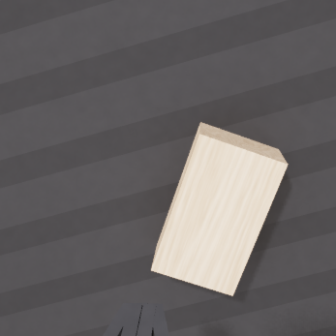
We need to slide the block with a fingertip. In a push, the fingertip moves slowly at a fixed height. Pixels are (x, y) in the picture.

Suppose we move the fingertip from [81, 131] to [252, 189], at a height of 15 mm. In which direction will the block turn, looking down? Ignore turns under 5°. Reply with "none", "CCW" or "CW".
CW
